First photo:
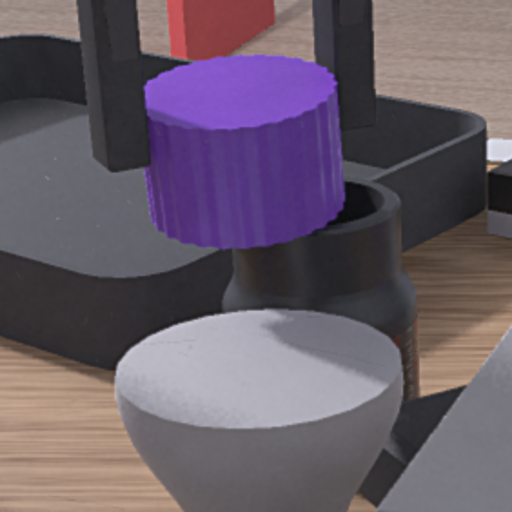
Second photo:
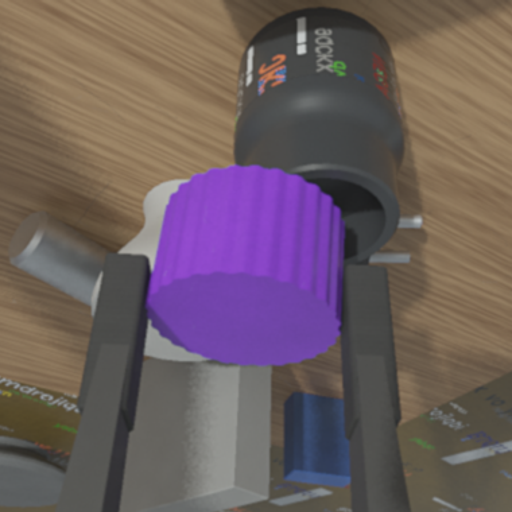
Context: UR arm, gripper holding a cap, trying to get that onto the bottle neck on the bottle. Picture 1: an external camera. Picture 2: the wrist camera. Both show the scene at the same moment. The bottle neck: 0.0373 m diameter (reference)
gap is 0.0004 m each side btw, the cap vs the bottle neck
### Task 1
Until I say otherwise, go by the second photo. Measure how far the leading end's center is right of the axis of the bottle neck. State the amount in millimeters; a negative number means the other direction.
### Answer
-15.6
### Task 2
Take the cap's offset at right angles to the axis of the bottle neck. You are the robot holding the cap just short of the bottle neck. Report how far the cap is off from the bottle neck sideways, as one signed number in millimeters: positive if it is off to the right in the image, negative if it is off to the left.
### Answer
-15.6 mm
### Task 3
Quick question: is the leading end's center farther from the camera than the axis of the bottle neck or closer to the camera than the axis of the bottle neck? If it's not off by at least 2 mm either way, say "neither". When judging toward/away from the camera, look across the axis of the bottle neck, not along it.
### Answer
neither
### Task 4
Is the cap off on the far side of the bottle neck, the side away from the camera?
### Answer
No
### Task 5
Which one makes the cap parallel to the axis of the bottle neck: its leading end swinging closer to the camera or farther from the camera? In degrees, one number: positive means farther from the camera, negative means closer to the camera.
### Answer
4
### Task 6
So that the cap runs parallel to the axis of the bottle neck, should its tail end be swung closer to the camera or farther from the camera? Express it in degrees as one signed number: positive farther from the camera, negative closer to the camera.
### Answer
-4
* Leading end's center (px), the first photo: [247, 205]
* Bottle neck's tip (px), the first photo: [314, 202]
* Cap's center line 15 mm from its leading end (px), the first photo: [240, 140]
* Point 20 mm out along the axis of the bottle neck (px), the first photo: [310, 112]
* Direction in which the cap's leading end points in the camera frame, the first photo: [0.08, 0.83, 0.55]
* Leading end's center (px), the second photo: [254, 227]
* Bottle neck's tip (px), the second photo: [320, 224]
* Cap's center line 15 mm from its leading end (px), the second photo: [248, 281]
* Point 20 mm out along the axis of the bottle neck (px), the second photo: [323, 293]
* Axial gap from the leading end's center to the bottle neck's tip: 2.1 mm
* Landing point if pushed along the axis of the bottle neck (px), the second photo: [254, 220]
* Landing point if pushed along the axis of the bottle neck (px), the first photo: [248, 215]
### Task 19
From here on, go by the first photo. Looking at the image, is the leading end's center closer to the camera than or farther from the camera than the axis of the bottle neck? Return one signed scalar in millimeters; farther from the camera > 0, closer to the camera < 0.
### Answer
-5.7
